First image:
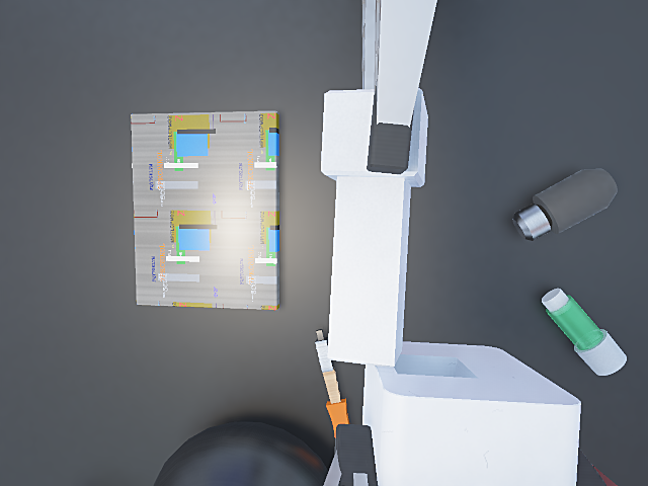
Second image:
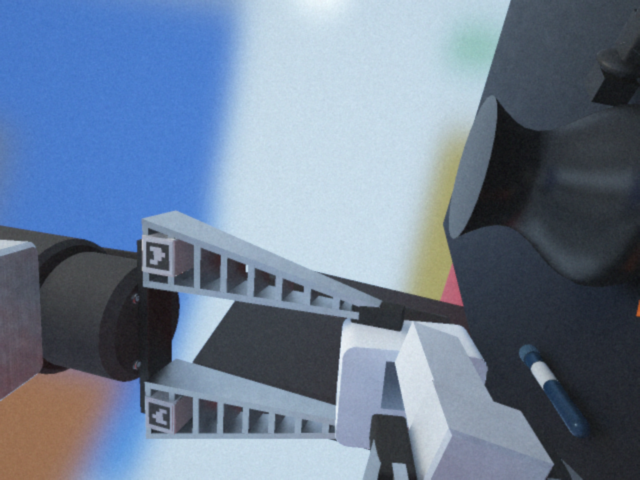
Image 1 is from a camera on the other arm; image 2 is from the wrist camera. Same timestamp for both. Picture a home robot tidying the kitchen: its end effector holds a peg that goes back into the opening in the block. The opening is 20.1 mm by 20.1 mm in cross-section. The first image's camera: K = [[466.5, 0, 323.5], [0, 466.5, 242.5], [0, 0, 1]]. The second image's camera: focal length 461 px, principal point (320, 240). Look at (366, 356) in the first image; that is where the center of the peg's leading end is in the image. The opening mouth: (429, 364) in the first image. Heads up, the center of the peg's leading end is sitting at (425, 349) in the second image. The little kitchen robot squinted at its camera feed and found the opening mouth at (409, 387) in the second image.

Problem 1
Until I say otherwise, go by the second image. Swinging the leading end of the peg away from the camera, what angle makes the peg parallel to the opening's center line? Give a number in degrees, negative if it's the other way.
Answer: 0
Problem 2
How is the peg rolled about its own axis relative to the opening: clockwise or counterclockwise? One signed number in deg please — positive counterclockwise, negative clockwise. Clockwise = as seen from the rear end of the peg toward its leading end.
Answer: -15
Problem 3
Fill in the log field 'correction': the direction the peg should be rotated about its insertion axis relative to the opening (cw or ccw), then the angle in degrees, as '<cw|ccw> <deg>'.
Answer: ccw 15
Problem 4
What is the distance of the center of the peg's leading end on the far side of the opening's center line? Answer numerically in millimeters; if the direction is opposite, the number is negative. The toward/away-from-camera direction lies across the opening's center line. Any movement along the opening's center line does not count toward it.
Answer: -13.9
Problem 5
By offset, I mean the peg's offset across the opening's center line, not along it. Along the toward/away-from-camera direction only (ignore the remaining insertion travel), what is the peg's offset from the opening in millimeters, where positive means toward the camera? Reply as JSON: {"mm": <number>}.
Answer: {"mm": 13.9}
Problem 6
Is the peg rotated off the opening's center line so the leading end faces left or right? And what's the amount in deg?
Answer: 0 degrees
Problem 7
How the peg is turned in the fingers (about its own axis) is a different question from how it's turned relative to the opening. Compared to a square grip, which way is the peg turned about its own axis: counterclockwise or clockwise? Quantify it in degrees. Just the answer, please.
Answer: clockwise, 15 degrees
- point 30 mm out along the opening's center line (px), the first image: (435, 253)
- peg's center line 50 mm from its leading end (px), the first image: (376, 176)
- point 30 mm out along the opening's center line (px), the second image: (422, 438)
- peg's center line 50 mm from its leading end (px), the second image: (457, 434)
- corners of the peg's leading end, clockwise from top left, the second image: (413, 322), (455, 337), (437, 375), (396, 360)
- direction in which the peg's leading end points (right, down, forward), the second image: [0.06, -0.23, 0.97]
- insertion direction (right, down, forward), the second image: [0.06, -0.23, 0.97]
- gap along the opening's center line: 0.4 mm
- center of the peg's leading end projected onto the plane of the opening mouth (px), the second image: (425, 348)
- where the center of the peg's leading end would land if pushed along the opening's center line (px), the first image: (366, 357)
